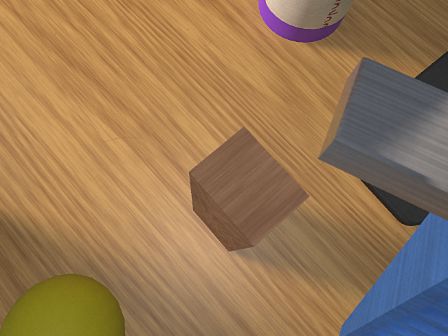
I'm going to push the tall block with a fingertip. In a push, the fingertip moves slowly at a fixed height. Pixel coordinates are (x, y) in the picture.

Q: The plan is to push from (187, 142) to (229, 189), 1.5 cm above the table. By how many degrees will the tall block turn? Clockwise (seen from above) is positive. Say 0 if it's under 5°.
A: 24
